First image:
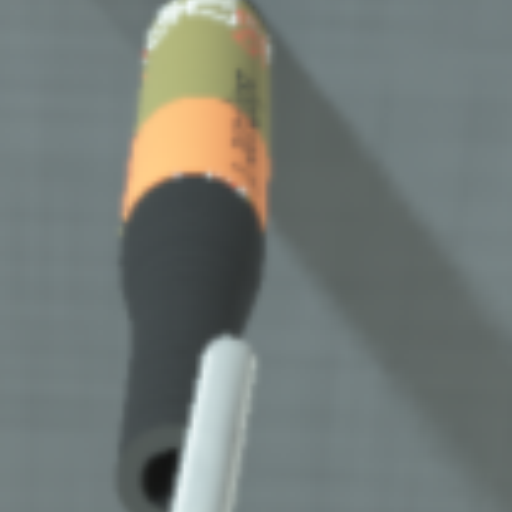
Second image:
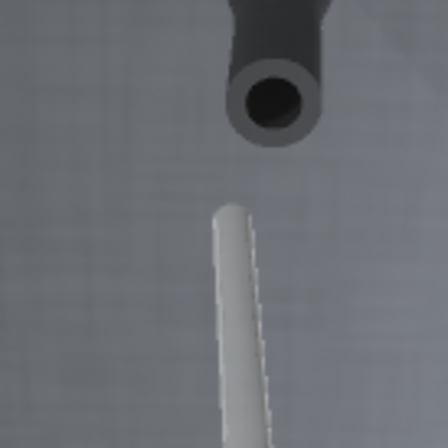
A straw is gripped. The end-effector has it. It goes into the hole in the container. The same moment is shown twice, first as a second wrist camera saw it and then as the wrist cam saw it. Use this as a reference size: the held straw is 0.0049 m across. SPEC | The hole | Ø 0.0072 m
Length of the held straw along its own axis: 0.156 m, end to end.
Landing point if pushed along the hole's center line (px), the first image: (230, 345)
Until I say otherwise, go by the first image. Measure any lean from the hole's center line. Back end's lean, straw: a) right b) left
b
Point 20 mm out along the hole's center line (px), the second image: (270, 166)
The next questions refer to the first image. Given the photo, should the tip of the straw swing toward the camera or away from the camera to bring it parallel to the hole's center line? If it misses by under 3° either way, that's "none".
none
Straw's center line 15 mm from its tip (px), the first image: (216, 436)
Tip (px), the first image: (229, 362)
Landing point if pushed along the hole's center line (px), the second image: (233, 209)
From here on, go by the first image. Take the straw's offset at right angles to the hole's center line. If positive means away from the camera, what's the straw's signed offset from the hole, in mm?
-15 mm
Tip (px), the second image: (232, 221)
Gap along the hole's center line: 4 mm
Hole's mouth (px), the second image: (273, 103)
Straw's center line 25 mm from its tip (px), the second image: (238, 311)
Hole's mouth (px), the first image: (175, 480)
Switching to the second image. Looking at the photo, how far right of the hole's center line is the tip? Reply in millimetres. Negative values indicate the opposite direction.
-4
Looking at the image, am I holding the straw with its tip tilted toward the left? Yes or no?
Yes
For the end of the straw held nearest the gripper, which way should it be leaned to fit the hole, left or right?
left
